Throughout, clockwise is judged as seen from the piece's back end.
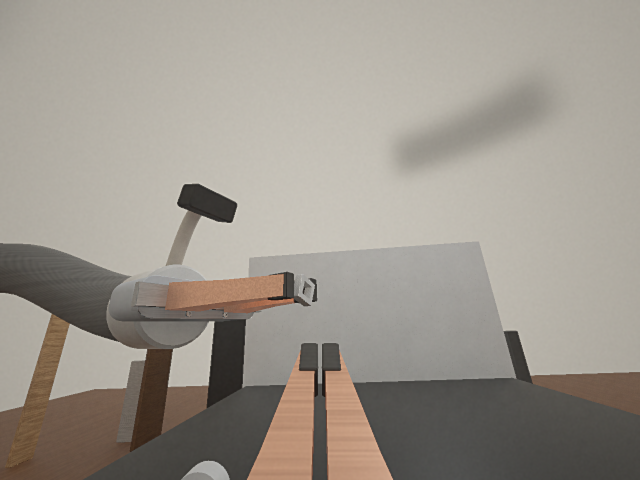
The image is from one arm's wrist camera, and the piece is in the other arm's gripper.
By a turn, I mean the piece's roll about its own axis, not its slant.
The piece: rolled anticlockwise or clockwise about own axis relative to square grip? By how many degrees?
21.1° anticlockwise

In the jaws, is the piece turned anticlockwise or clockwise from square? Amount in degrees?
21.1° anticlockwise
